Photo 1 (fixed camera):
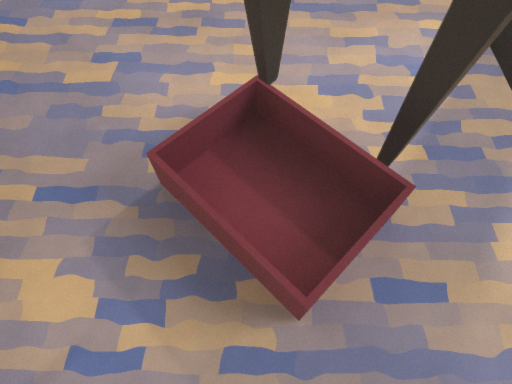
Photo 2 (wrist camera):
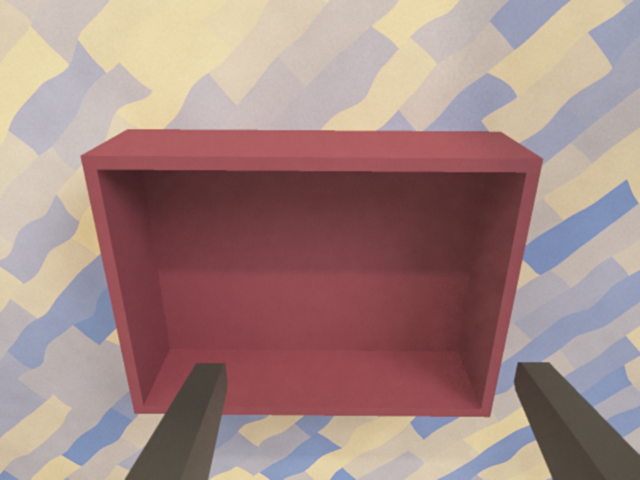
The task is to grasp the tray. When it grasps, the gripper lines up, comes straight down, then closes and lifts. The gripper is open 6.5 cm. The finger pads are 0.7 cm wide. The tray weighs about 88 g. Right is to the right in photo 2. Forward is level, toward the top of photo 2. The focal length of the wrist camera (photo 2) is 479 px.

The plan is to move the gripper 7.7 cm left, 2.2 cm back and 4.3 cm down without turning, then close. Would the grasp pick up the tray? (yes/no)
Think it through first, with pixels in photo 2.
Open fingertips: [21, 336] and [219, 335]
Their height above the table: 4.2 cm
Way in: clear.
Between the pads: nothing. They close 0.5 cm short of it.
Answer: no
